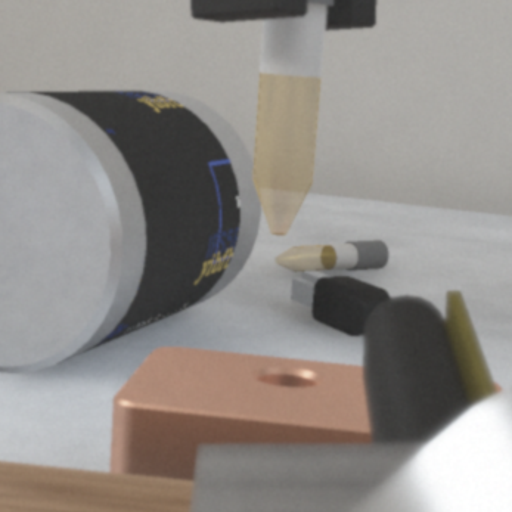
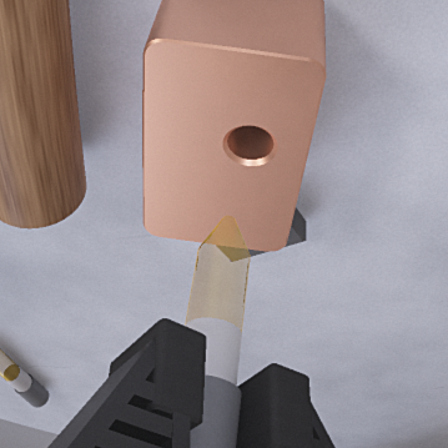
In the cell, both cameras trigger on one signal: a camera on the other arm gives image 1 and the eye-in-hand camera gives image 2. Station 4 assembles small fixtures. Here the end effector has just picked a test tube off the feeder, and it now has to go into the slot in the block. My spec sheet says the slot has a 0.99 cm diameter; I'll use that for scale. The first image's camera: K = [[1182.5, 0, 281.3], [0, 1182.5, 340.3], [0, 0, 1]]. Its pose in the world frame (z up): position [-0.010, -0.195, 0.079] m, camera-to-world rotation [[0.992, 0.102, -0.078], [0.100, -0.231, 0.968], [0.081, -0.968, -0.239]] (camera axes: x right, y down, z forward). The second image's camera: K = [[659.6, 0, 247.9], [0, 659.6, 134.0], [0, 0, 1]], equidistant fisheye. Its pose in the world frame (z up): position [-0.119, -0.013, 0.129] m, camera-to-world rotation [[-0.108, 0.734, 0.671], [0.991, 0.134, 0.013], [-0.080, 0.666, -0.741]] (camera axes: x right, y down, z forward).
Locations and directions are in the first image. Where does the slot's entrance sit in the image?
(287, 376)

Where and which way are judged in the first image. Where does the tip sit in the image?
(278, 234)

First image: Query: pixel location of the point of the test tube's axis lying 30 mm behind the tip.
(293, 36)

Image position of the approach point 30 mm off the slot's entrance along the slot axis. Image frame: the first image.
(303, 192)

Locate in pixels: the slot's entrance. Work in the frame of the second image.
(250, 146)

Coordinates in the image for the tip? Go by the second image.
(228, 219)

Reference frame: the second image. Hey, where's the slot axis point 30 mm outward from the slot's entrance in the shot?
(237, 259)

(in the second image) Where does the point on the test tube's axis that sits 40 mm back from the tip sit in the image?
(200, 422)

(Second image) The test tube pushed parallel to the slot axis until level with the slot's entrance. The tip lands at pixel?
(240, 133)

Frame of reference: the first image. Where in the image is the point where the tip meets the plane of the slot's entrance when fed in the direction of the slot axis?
(266, 378)

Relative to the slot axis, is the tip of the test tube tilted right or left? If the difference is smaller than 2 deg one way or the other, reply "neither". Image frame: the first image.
neither

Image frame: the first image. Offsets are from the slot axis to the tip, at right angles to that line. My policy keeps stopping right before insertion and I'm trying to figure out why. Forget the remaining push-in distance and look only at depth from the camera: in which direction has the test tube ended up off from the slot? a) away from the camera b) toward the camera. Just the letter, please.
b

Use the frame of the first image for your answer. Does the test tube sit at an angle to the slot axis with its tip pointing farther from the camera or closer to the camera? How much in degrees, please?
0 deg

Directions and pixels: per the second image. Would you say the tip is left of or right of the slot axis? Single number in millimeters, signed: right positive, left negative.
-2.4

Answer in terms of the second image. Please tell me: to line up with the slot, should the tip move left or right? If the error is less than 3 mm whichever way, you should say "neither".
neither
